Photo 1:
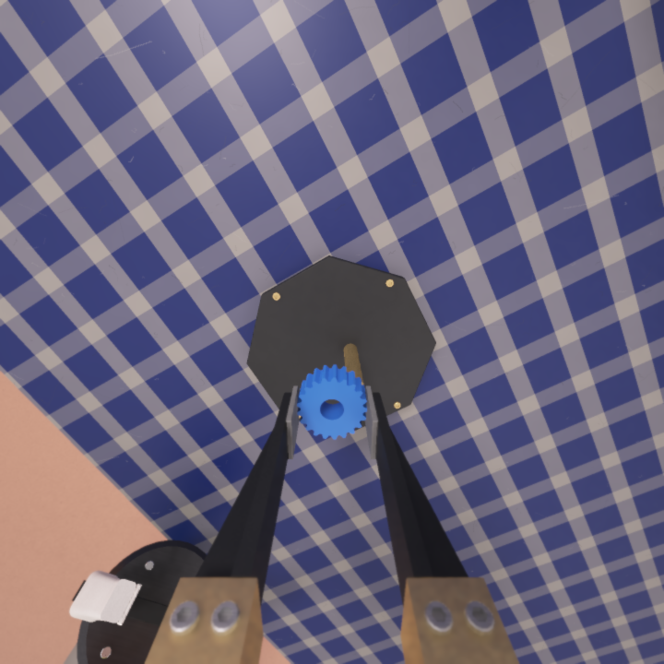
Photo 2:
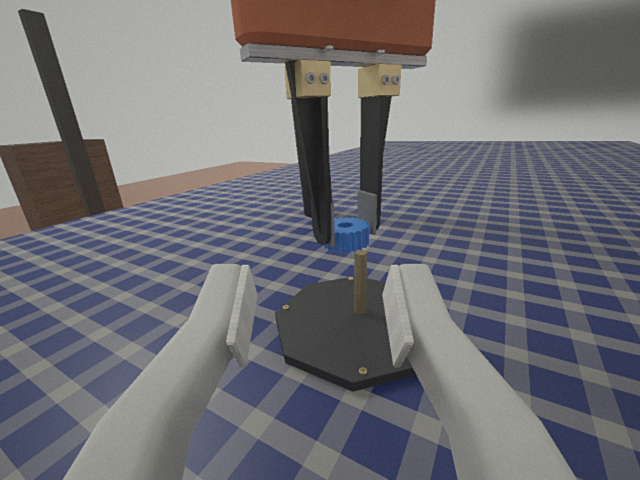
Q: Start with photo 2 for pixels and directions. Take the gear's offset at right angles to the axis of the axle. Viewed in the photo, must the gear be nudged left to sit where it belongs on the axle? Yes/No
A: No
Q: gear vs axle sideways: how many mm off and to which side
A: 10.5 mm, left
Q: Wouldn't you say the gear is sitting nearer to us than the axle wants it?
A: Yes
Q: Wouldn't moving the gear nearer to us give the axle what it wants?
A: No
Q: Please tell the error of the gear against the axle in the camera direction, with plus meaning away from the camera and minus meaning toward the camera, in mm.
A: -6.1 mm
